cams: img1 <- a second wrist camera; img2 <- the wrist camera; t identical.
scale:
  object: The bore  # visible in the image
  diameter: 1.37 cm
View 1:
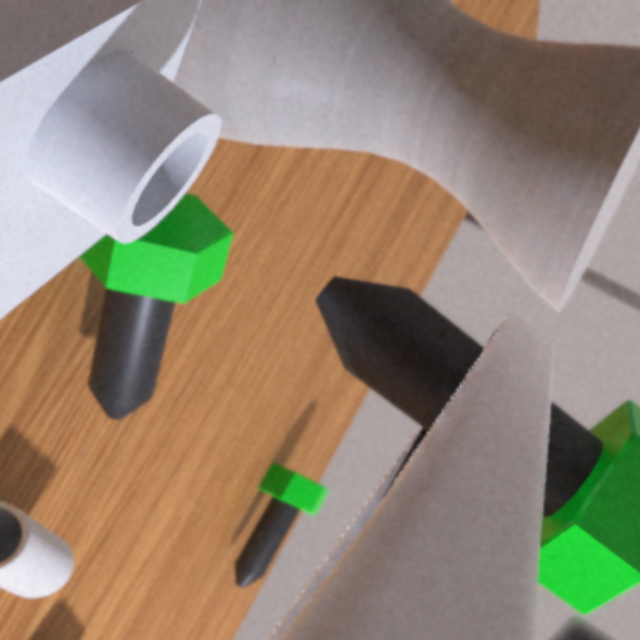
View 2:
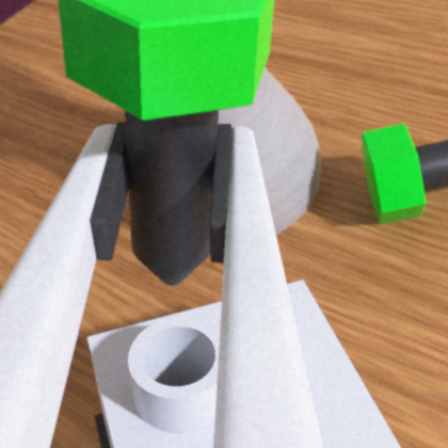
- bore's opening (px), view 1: x=170, y=179
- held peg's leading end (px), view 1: x=324, y=287
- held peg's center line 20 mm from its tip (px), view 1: x=456, y=389
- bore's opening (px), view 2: x=178, y=355
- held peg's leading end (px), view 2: x=172, y=277
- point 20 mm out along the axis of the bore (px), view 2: x=172, y=280
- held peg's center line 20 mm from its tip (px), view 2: x=172, y=182
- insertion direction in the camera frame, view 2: [0.00, 0.77, 0.63]
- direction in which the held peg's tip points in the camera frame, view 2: [-0.06, 0.78, 0.62]
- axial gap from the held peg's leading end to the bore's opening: 20.6 mm
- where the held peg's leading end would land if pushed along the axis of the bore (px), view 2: x=178, y=355
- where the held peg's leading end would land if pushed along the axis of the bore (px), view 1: x=170, y=179
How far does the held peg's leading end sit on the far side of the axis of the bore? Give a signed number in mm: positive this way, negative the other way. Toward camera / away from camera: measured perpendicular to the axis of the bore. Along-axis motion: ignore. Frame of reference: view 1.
0.0
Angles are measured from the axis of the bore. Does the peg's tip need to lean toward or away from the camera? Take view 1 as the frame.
It needs to lean away from the camera.
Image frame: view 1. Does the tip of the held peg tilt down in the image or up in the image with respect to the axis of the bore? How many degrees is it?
2 degrees up
